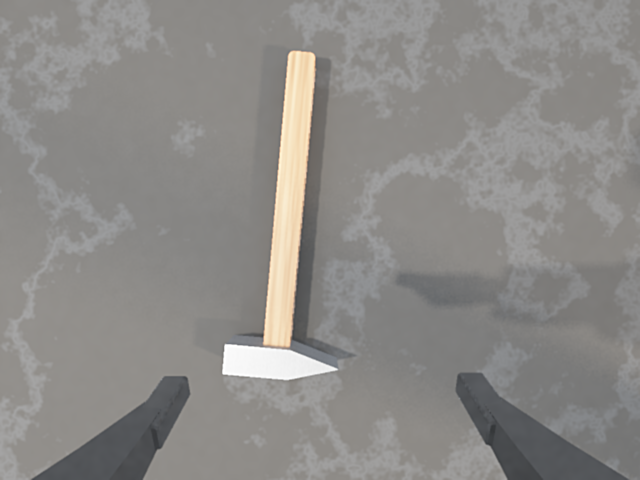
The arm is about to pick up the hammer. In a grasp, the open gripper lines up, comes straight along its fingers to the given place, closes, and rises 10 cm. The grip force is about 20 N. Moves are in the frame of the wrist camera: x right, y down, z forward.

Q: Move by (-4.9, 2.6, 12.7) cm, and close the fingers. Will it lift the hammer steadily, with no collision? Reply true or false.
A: true
